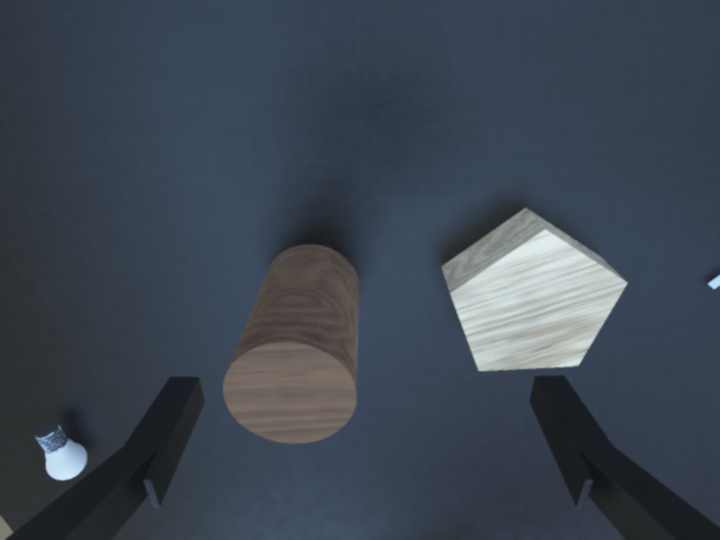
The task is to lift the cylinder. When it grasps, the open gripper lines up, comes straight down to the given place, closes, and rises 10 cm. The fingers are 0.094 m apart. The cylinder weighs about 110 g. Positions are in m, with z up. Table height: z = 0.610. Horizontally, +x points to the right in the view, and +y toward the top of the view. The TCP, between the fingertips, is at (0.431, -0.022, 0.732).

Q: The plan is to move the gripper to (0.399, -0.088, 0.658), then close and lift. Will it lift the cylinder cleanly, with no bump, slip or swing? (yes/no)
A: no

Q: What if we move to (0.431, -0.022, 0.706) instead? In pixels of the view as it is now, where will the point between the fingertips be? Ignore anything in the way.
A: (366, 334)

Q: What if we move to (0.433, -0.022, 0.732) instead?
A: (374, 388)
